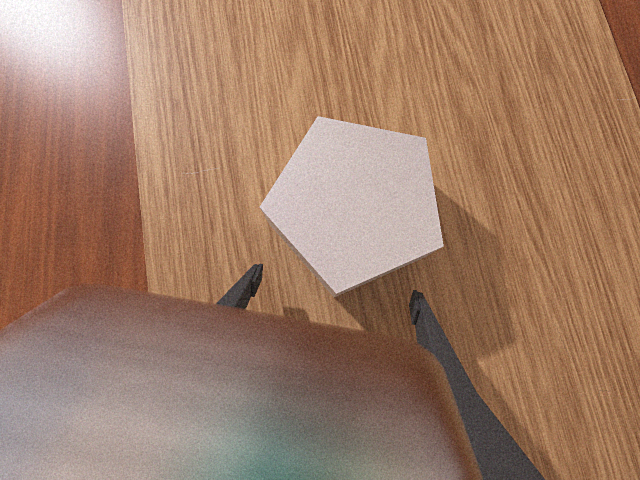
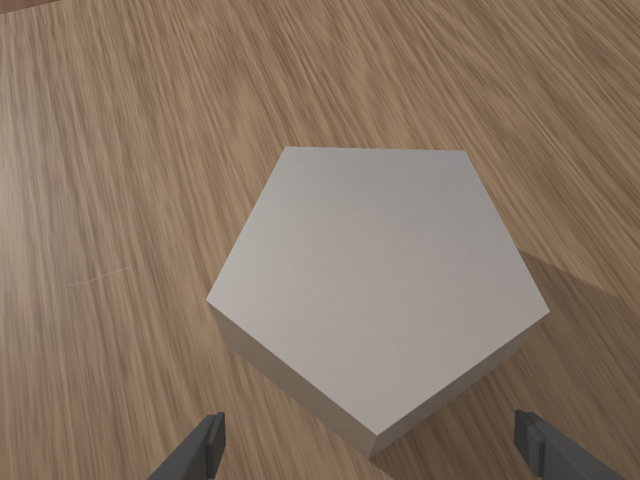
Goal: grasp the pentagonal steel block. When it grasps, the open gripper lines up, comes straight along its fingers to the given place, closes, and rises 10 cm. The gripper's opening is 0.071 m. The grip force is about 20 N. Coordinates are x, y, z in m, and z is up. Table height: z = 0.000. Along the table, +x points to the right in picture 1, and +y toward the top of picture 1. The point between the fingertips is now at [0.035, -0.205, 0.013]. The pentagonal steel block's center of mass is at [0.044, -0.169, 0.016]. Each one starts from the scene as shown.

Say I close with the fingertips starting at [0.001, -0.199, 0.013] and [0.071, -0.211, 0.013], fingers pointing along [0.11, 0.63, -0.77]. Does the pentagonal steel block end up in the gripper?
No.

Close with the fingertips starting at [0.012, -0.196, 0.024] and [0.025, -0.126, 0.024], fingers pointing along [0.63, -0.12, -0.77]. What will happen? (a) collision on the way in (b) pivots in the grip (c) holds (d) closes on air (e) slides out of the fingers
e

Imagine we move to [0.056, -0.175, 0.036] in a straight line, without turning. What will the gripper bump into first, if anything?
The pentagonal steel block

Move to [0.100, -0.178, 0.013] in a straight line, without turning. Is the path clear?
No.
